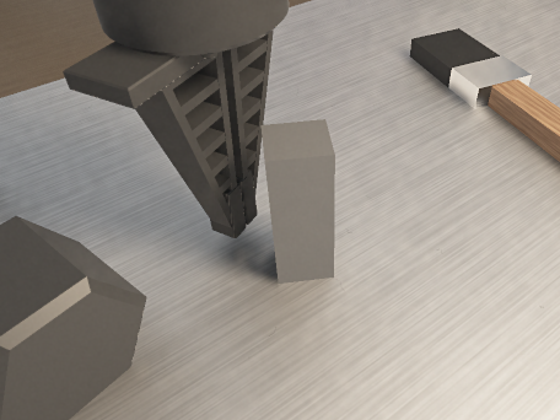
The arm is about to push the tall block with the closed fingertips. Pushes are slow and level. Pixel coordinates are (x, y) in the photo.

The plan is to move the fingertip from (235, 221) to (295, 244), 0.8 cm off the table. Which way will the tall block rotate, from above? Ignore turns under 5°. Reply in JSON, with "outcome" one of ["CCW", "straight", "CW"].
{"outcome": "CW"}
